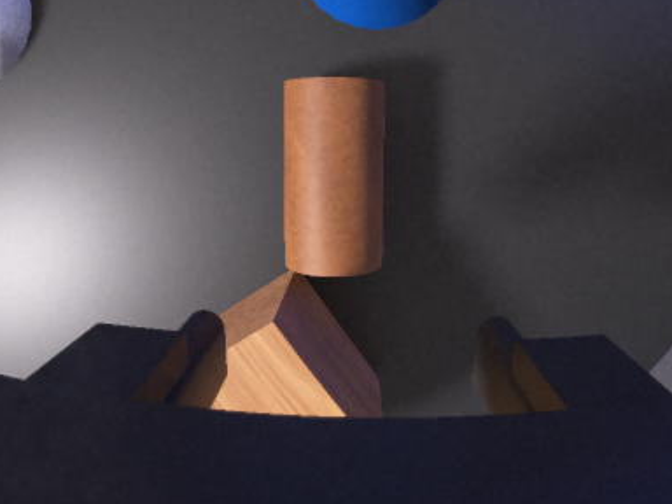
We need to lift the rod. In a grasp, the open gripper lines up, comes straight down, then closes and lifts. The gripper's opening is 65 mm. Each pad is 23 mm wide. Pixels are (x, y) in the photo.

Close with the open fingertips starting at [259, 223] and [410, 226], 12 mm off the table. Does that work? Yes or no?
Yes
